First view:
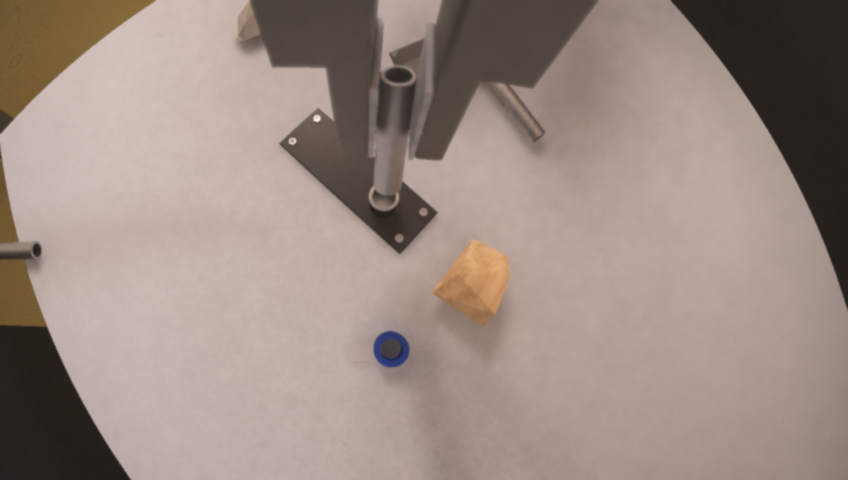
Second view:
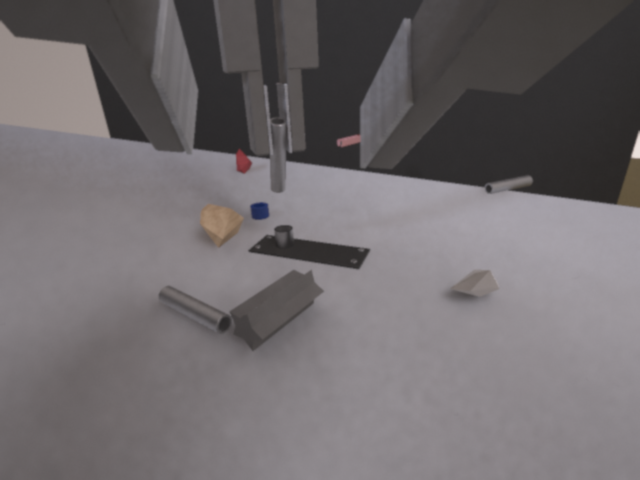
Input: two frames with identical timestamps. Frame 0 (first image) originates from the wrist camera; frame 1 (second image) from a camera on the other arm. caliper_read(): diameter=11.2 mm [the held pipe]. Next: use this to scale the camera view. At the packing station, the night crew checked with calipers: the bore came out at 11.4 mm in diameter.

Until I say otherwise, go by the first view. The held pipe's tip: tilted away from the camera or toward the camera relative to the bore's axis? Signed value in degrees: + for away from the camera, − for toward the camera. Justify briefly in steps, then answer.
Tip at (387, 184)
50 mm back along its center line: (397, 83)
If it were straight, that would be at (396, 127)
The difference has a component of 48.4 px away from the camera
At about 2.93 px/mm, that's 48.4 / 2.93 = 16.5 mm
Its upper end leans asin(16.5 / 50) = 19° that way, so its tip points toward the camera
Answer: -19

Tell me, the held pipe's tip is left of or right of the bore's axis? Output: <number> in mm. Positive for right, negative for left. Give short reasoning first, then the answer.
Tip at (387, 184), bore at (384, 196)
Gap along the axis ≈ 30.8 mm
Pushed straight in, it lands at (384, 205)
Its miss has a component of 1.8 px right
Scale that way ≈ 2.11 px/mm
Offset = 1.8 / 2.11 = 0.9 mm
Answer: +0.9

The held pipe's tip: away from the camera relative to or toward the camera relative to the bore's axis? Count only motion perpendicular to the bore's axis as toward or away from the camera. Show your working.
The first view: tip at (387, 184), bore at (384, 196)
The second view: tip at (278, 188), bore at (283, 228)
Let g be the gap along the axis, d the offset away from the first view's camera, and s the offset to the right in the first view
s ≈ 0.8 mm
In the first view it looks 4.9 mm out along the axis: 0.29 g + 0.96 d - 0.01 s = 4.9
In the second view it looks 29.9 mm out along the axis: 0.92 g - 0.4 d - 0.05 s = 29.9
Solving: g = 30.7 mm, d = -4.2 mm
Answer: Toward
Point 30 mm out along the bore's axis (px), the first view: (386, 174)
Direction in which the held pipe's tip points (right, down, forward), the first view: [-0.15, 0.51, 0.85]
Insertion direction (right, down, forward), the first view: [-0.15, 0.19, 0.97]
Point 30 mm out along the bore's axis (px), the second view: (280, 191)
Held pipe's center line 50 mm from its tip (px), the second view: (277, 126)
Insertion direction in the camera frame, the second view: [0.04, 0.90, 0.43]
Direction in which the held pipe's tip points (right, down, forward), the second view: [-0.07, 0.72, 0.69]
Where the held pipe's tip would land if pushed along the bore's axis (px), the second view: (281, 226)
